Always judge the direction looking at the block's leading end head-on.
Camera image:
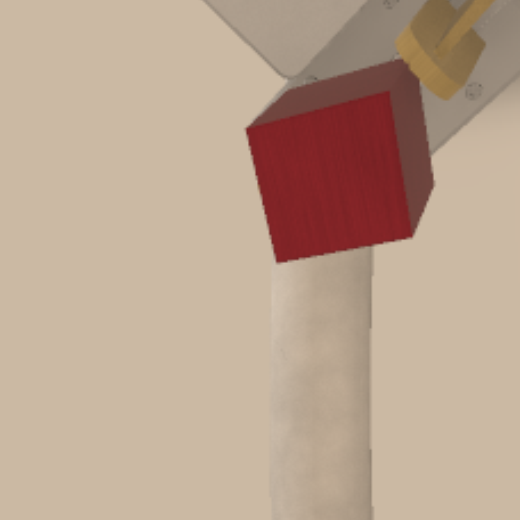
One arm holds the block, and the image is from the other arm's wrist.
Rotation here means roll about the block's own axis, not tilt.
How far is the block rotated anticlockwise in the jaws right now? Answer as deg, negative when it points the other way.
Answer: -32
